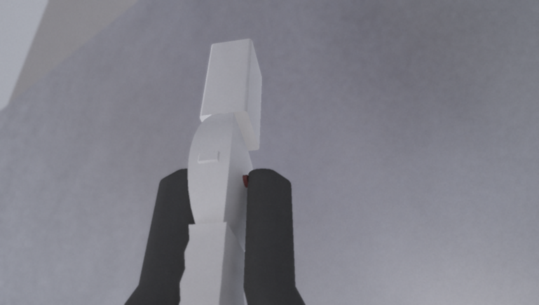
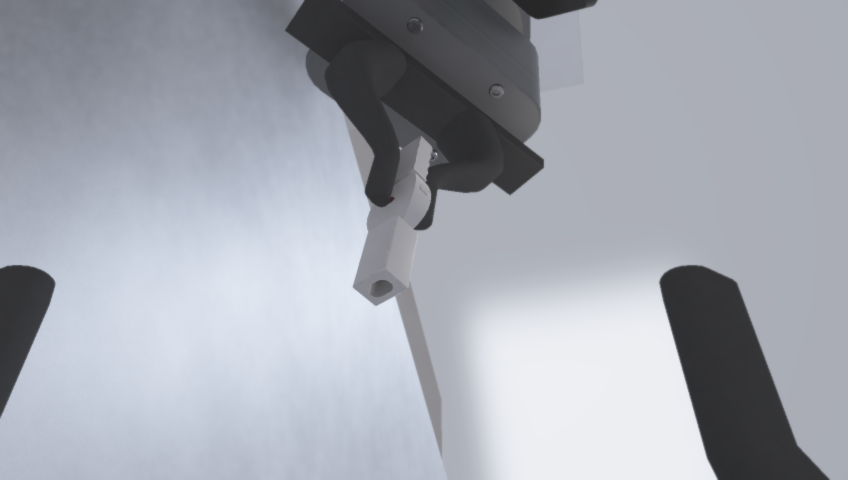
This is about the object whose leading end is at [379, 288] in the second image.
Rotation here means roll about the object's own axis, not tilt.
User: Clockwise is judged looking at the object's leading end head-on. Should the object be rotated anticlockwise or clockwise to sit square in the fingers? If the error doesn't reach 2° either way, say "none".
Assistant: anticlockwise
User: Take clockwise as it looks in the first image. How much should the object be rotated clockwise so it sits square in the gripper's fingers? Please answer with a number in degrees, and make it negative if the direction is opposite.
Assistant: 10
